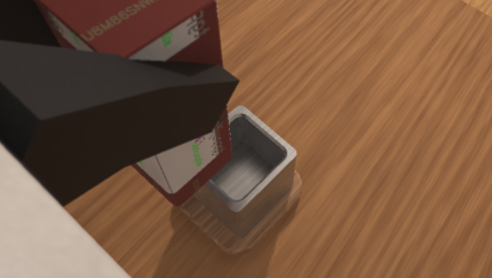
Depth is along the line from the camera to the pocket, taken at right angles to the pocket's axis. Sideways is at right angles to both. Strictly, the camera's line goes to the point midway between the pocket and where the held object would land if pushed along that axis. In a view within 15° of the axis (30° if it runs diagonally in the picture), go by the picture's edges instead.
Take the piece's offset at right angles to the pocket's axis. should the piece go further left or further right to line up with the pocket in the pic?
further right
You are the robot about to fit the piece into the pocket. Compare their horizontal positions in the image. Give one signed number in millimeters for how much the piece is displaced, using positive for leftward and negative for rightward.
+19.2 mm
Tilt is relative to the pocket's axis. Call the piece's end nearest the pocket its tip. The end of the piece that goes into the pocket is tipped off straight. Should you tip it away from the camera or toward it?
toward
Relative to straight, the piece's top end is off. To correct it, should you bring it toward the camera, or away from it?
away
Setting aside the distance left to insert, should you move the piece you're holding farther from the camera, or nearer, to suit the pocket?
Farther
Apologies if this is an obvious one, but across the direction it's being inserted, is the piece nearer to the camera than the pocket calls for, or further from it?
nearer
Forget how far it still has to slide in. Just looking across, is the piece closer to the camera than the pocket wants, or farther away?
closer
